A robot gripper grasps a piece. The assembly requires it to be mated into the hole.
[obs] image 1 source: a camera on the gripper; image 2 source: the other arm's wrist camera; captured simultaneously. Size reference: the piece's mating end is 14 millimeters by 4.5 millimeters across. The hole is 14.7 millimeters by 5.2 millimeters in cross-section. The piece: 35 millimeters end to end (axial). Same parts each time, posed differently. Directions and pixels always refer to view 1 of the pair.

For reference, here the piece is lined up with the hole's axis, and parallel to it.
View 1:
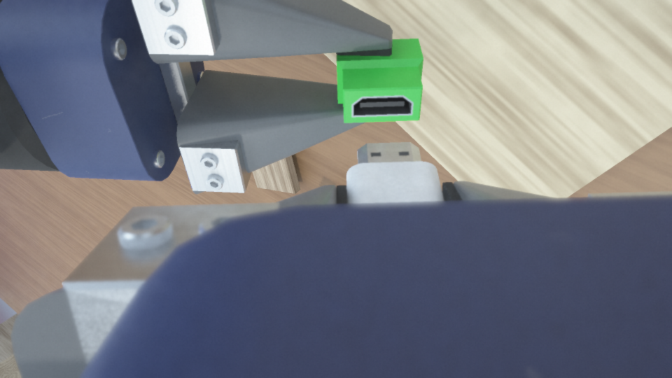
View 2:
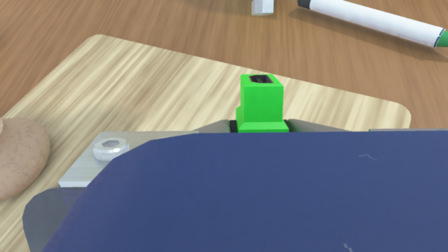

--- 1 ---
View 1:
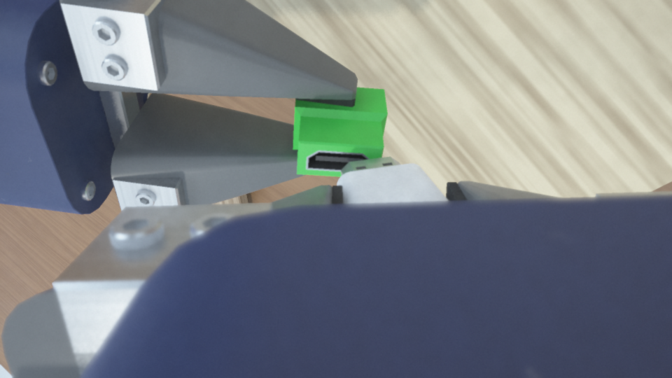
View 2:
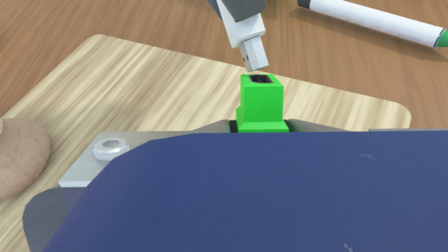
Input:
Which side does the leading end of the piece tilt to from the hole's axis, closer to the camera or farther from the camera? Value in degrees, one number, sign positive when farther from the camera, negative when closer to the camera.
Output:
16
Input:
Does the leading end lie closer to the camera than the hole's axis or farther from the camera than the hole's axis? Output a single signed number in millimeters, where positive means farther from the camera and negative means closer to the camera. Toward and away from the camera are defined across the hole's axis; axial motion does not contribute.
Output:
1
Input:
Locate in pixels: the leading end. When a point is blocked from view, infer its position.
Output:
(369, 167)
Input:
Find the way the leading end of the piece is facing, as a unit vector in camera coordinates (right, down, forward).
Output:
[-0.18, -0.44, 0.88]
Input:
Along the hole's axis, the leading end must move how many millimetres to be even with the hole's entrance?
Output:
2 mm

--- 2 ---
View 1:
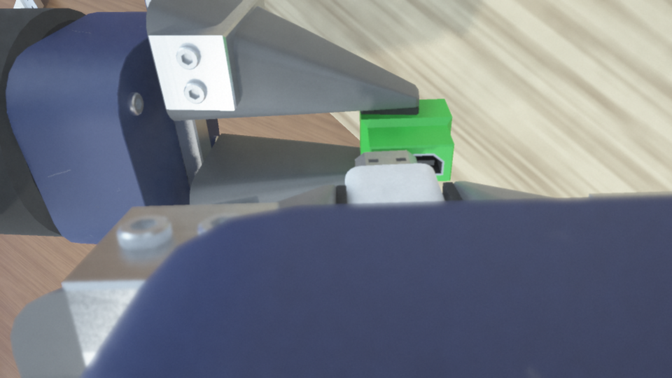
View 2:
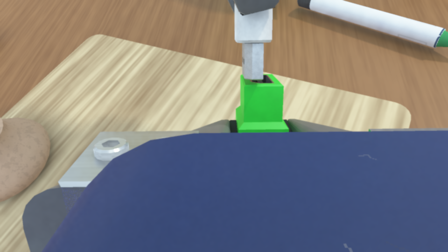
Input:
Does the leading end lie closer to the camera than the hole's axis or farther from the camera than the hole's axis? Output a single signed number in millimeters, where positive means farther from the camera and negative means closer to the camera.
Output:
-4
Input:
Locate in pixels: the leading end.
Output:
(385, 159)
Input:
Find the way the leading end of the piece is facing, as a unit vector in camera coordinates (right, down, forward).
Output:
[-0.02, -0.56, 0.83]
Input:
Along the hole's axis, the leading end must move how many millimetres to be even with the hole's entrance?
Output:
2 mm

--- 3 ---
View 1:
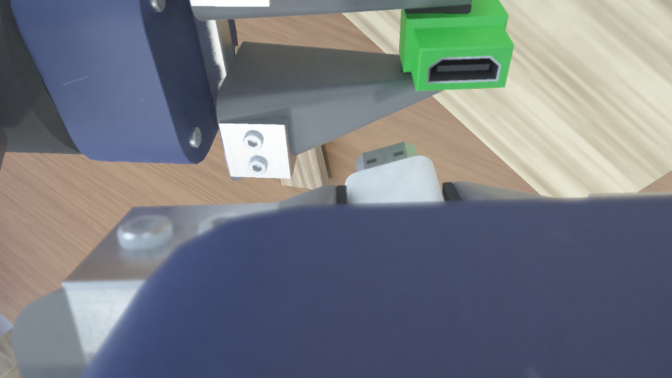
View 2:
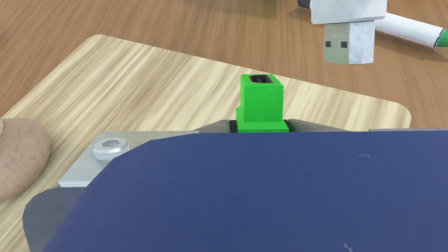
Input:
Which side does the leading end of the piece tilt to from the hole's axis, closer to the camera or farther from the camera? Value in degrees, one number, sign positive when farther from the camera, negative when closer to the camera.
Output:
3
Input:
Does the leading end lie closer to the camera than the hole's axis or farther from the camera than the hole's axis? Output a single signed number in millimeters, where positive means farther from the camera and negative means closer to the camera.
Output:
12
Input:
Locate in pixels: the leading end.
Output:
(385, 154)
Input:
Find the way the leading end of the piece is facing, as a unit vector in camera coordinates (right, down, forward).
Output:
[-0.02, -0.63, 0.78]
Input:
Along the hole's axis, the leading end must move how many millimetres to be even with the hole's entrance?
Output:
6 mm

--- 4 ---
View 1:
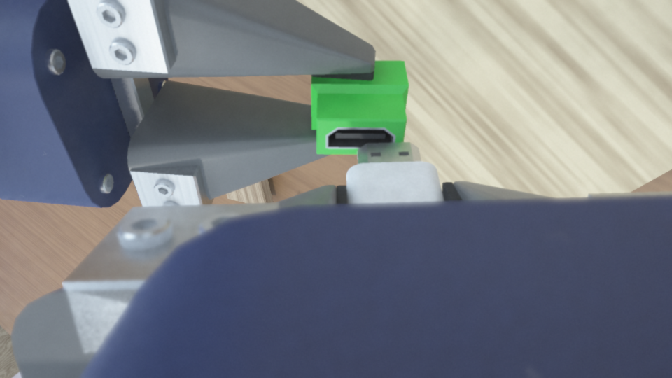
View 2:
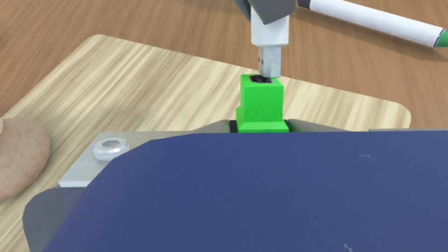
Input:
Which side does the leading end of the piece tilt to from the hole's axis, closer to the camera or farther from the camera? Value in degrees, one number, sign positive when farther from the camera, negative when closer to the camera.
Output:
1
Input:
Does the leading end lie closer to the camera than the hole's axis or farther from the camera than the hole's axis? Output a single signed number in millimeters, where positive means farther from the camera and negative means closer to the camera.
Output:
4
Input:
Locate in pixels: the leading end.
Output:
(387, 149)
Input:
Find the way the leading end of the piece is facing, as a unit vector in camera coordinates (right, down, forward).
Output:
[0.00, -0.69, 0.72]
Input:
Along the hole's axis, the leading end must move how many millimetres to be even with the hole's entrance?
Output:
0 mm
